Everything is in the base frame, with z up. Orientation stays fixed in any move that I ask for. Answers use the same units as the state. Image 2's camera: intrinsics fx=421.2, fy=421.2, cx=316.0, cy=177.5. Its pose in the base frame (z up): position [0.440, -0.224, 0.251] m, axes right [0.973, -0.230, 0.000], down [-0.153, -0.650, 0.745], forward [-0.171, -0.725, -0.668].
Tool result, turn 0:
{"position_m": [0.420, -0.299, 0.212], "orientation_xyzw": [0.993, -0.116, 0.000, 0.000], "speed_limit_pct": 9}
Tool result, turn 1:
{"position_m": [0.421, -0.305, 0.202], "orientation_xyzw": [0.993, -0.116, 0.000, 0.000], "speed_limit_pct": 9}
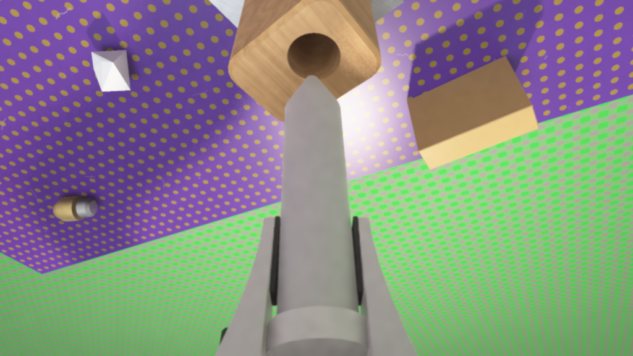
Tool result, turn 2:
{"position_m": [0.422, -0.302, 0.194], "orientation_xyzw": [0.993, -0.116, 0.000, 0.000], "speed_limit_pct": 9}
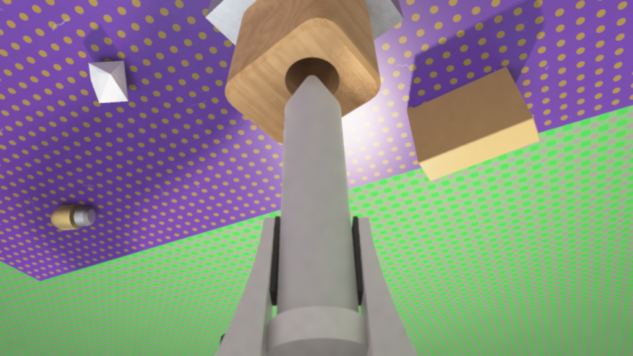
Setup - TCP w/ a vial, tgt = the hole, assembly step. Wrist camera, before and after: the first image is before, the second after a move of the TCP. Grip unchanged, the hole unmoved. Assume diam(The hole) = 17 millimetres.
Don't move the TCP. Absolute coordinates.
[0.422, -0.302, 0.194]

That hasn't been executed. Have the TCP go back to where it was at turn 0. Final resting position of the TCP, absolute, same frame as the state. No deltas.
[0.420, -0.299, 0.212]
